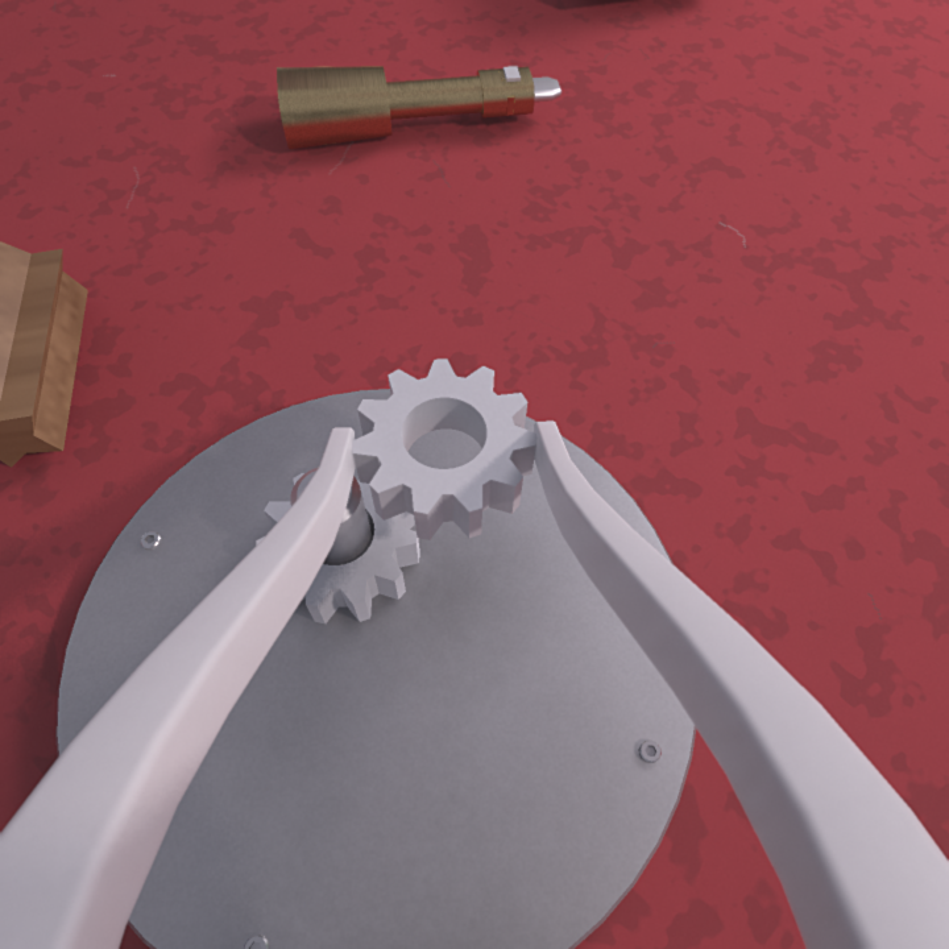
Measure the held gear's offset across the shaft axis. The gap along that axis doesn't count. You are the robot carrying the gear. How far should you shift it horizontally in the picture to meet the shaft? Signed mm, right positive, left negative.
-22.3 mm
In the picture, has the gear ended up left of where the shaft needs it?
No
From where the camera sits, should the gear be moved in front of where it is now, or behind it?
in front
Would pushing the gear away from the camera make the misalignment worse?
Yes
